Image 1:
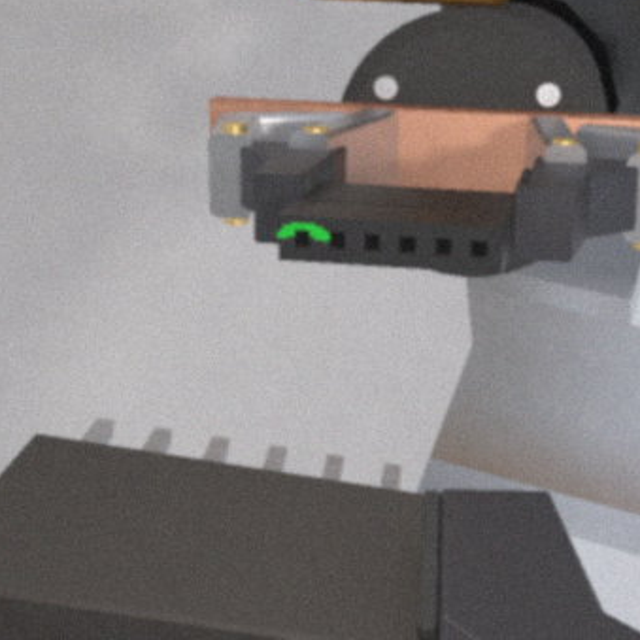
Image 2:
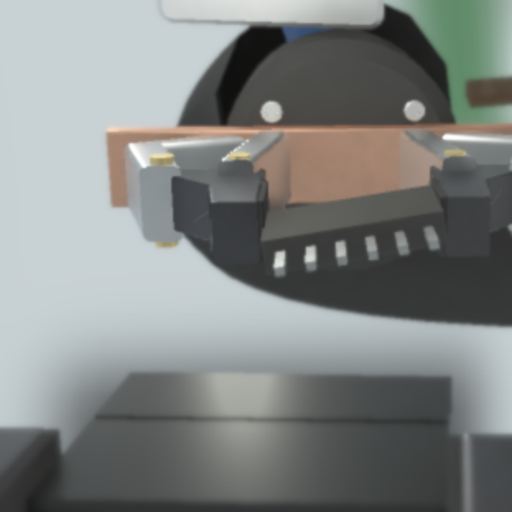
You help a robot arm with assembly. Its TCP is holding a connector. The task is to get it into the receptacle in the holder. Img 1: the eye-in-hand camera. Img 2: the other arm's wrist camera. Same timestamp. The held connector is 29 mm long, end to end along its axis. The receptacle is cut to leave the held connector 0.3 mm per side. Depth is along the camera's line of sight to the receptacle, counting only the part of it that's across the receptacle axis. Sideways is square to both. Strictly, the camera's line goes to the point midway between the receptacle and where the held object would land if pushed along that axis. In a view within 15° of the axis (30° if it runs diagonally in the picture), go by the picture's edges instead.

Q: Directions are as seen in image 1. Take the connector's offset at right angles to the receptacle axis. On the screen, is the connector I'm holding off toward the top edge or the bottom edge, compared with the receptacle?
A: bottom
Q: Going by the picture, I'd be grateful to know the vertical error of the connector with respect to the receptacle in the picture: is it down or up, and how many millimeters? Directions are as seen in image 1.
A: Down, 3.1 mm
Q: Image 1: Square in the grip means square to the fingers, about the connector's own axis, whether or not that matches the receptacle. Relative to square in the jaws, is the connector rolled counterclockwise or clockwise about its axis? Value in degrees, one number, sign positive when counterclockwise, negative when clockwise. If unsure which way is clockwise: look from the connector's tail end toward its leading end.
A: -8
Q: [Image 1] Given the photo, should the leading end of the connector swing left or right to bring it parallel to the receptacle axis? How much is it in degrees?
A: Right, 9°
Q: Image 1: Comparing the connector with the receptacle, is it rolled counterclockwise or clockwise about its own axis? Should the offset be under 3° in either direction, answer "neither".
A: Clockwise
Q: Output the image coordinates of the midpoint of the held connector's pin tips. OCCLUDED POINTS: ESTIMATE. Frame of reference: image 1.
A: (249,449)
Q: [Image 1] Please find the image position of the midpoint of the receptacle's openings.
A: (388,244)
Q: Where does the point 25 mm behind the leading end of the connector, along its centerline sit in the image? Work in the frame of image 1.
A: (180,618)
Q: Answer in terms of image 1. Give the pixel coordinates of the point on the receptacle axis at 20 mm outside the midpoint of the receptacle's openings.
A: (355,285)
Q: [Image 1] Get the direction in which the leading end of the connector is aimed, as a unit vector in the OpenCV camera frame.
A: [-0.01, -0.21, 0.98]
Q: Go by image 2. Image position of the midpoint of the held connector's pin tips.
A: (357,258)
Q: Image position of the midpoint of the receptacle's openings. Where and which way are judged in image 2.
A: (292,405)
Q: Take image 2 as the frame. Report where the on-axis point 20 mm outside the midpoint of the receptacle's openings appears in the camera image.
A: (321,331)
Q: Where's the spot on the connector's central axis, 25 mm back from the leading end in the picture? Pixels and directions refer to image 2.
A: (352,218)
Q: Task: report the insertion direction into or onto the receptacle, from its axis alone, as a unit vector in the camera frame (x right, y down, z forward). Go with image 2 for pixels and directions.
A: [0.00, 0.23, -0.97]
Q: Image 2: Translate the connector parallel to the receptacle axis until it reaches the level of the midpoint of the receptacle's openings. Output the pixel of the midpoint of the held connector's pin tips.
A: (292,432)
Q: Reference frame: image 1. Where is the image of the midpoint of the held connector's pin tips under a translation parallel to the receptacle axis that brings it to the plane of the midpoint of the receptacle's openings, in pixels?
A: (388,265)
